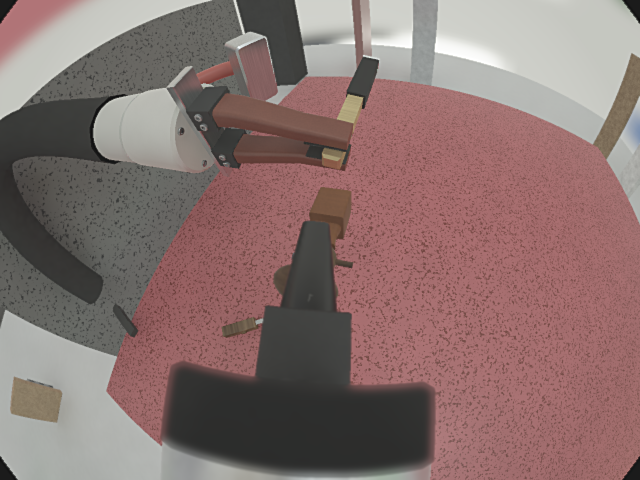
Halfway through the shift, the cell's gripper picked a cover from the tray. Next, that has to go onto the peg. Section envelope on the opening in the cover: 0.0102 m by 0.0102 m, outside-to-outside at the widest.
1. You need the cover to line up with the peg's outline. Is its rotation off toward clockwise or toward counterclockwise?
It's off toward counterclockwise.
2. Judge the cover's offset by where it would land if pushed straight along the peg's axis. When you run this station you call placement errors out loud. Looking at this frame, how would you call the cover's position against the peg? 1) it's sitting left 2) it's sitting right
2
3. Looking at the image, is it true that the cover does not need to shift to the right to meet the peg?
Yes
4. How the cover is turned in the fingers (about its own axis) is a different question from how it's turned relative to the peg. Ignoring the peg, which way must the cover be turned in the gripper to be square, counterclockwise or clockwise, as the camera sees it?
It must be turned clockwise in the gripper.
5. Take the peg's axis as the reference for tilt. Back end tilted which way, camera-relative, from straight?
Toward the camera.
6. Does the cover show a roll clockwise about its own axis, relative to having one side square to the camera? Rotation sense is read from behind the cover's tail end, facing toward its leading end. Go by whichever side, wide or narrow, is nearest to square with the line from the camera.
No
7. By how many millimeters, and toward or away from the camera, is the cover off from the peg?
2.0 mm toward the camera.
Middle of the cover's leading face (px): (336, 200)
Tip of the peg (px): (330, 163)
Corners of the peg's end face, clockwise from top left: (323, 157), (337, 161), (336, 169), (323, 165)
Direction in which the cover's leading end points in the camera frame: [0.28, -0.77, 0.57]
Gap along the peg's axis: 0.0200 m
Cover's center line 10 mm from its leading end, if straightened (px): (329, 218)
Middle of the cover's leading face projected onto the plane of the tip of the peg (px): (347, 167)
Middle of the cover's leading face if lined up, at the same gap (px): (318, 195)
